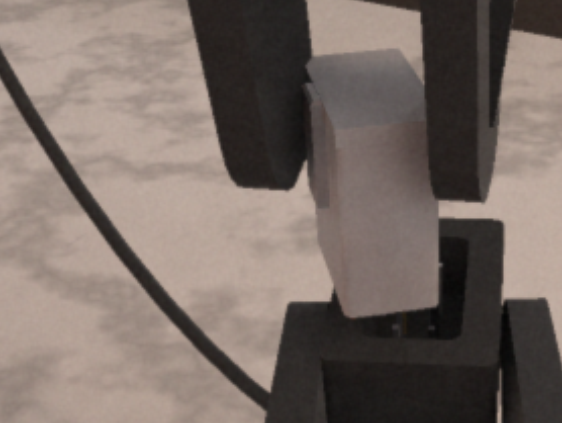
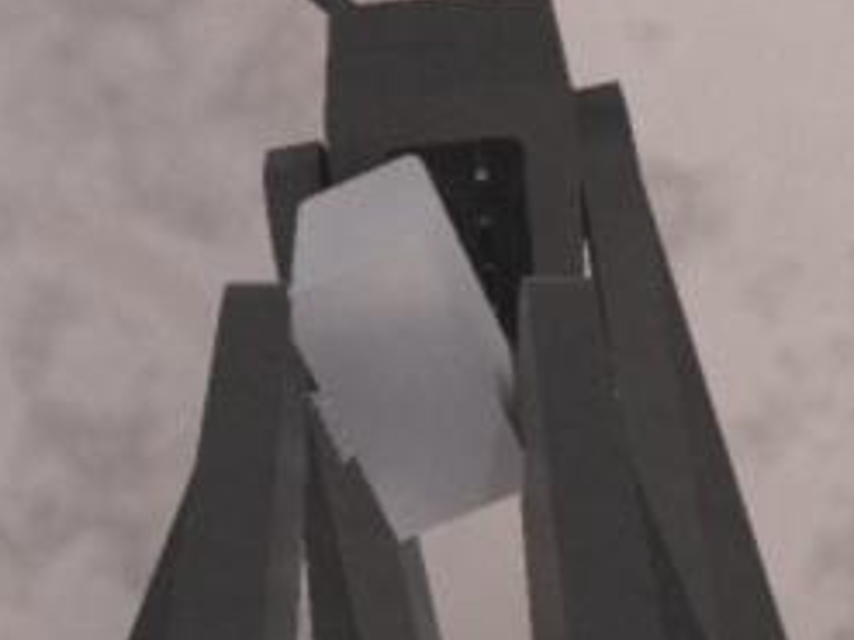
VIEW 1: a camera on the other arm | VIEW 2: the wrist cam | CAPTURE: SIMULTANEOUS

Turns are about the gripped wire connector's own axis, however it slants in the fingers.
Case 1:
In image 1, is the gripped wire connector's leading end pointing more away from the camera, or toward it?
Away
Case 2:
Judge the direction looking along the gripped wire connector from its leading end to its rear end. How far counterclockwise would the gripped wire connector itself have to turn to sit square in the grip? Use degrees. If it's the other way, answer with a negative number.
+24
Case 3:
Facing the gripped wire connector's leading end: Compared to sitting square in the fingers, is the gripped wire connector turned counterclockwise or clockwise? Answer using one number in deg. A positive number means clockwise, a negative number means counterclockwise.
+24
